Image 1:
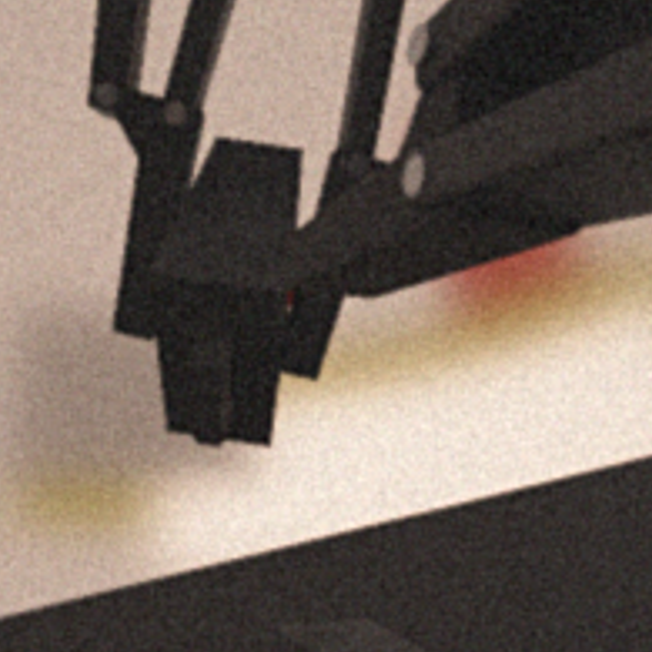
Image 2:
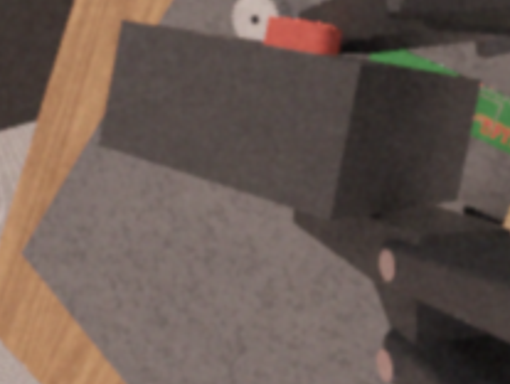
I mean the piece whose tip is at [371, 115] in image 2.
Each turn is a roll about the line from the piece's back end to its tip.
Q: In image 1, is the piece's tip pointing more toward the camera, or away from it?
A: toward
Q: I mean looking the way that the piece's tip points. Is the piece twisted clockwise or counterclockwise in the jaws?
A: clockwise
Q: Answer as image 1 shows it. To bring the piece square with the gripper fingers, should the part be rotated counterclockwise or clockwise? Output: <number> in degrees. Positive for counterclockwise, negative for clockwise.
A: -10
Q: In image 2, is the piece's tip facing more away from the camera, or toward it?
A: away
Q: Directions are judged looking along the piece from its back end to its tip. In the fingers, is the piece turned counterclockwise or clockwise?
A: clockwise
